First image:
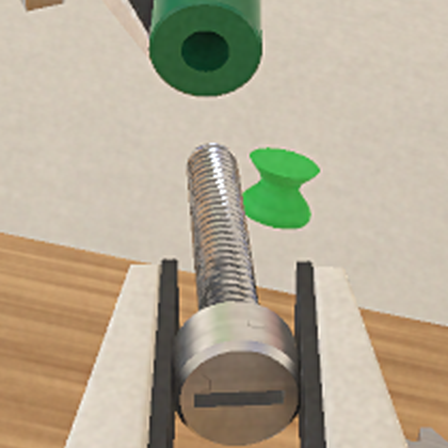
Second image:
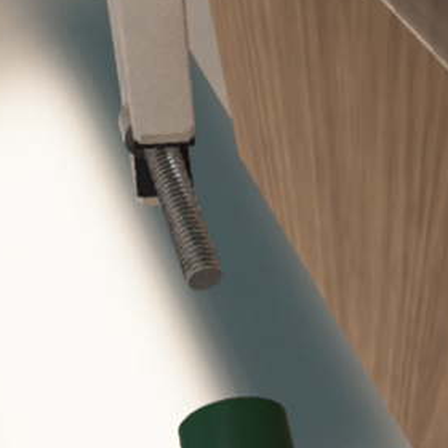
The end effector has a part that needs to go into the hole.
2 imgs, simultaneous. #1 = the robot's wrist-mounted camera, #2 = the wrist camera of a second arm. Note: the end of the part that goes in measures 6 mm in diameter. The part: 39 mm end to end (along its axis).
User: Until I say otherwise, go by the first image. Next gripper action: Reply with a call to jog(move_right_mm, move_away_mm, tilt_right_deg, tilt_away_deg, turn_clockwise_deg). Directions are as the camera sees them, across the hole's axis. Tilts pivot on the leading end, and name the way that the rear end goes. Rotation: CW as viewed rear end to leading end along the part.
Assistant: jog(-1.3, 0.0, -4, 6, 0)
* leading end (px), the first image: [211, 163]
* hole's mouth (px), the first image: [205, 51]
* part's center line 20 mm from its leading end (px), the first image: [224, 268]
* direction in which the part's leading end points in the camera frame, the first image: [-0.03, -0.34, 0.94]
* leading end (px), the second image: [204, 279]
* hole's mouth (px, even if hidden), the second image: [231, 420]
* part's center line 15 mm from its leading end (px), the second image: [181, 208]
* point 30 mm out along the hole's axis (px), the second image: [198, 244]
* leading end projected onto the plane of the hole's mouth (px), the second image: [231, 424]
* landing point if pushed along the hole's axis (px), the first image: [215, 51]

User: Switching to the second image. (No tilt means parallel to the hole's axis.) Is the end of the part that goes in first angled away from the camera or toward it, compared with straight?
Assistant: toward
